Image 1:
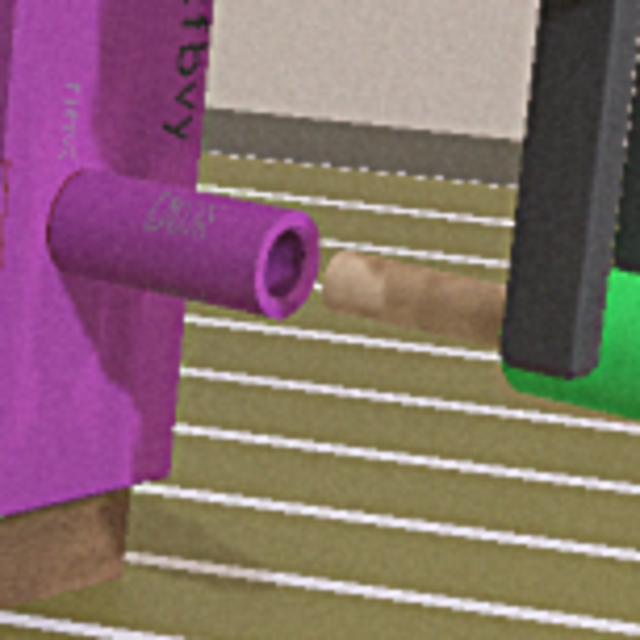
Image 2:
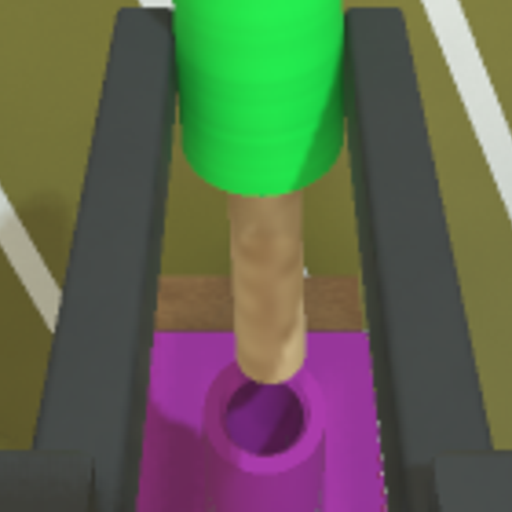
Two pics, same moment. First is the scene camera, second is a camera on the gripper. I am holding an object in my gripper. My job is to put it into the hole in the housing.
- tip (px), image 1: [339, 280]
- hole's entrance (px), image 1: [288, 265]
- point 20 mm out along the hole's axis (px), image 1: [446, 298]
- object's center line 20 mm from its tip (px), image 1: [502, 317]
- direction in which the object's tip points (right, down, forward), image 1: [-0.73, -0.28, 0.63]
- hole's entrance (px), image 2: [264, 410]
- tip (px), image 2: [270, 351]
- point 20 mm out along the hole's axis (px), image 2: [265, 243]
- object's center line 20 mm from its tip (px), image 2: [264, 173]
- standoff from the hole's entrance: 0.70 cm
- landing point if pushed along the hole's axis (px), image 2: [270, 406]
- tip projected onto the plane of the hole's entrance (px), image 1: [285, 269]
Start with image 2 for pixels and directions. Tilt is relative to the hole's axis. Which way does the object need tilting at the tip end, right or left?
Left
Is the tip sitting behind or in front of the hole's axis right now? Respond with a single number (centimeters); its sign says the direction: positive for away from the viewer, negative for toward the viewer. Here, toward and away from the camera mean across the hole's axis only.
+0.03
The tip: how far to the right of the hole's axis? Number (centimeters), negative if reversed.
+0.05
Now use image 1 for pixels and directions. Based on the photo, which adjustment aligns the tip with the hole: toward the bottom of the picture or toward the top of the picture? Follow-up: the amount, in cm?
0.05 cm up
